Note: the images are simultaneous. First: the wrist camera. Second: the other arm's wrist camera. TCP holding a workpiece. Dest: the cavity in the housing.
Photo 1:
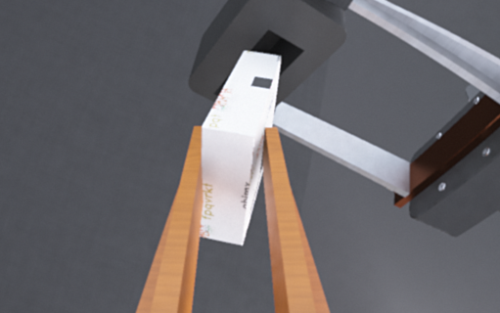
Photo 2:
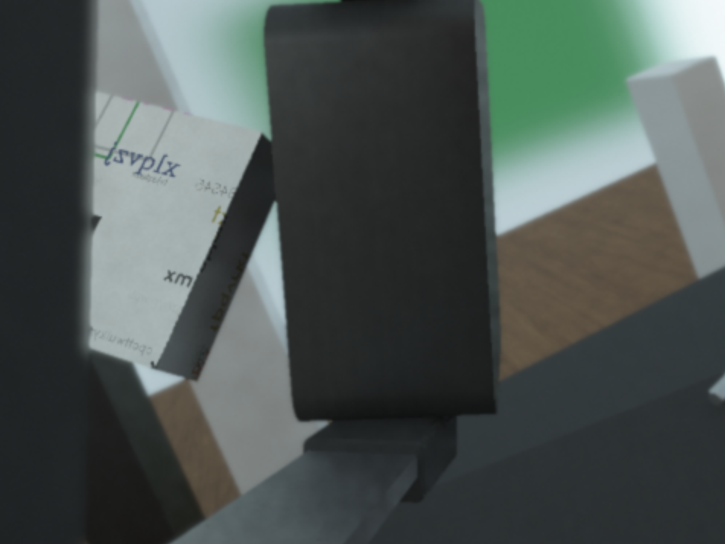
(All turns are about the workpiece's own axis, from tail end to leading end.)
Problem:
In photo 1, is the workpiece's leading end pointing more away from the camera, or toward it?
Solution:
away
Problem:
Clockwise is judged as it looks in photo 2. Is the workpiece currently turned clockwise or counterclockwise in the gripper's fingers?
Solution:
counterclockwise
